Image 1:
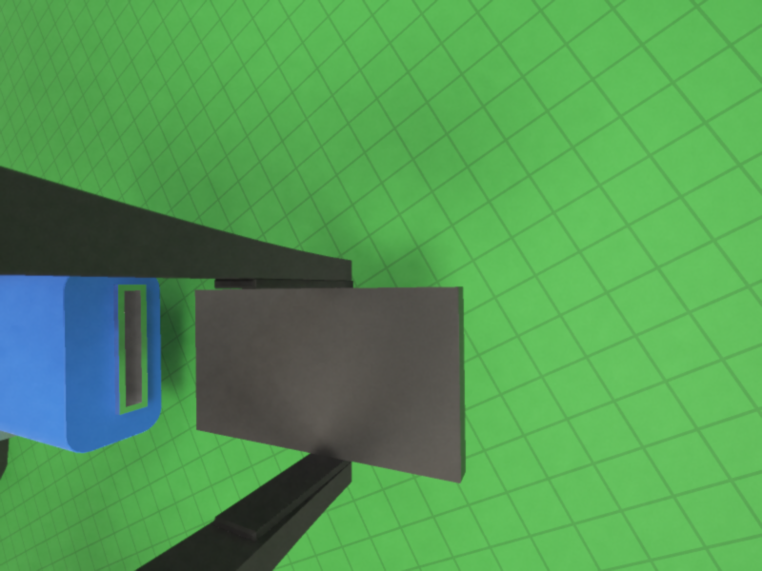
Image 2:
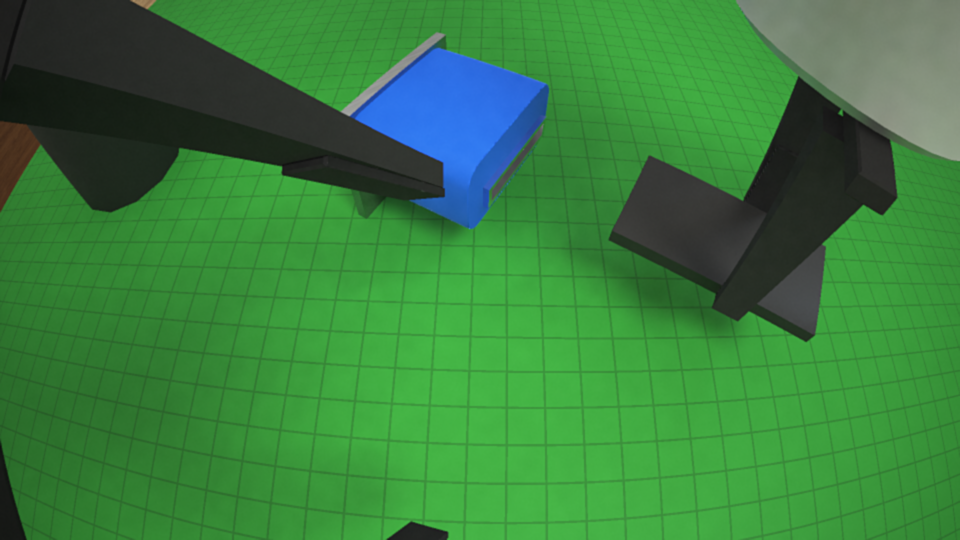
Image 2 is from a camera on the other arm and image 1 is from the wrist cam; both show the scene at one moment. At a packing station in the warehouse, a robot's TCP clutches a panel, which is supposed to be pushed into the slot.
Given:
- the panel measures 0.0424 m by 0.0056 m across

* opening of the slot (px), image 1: [133, 347]
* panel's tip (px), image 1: [202, 358]
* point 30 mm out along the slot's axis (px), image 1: [189, 352]
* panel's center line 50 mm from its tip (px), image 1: [343, 371]
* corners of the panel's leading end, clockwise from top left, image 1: [194, 289], [209, 289], [210, 423], [195, 430]
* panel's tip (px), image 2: [630, 194]
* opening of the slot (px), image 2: [519, 159]
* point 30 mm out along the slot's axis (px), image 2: [589, 190]
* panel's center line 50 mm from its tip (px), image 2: [752, 255]
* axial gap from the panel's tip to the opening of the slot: 44.7 mm
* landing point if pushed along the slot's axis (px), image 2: [520, 146]
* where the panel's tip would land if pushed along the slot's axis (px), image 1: [113, 350]
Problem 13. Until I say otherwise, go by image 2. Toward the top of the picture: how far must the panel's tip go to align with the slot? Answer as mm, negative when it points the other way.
-5.1
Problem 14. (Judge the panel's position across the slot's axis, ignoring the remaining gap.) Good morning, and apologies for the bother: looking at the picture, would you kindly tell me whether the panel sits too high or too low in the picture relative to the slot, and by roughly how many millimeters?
Too high, by 5.1 mm
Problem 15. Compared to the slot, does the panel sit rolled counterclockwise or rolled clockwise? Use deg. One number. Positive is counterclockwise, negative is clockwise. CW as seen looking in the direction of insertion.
0
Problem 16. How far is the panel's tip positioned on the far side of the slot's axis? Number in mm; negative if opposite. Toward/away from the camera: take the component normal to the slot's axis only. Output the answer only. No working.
-5.0
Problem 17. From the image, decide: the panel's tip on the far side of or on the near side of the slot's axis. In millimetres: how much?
near side, 5.0 mm
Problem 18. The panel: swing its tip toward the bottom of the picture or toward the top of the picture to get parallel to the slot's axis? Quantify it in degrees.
0°
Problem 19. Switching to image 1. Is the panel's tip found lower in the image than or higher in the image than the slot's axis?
lower
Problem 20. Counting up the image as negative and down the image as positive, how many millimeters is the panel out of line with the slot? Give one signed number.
+1.5 mm
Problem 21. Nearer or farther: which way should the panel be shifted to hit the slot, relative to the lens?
Farther
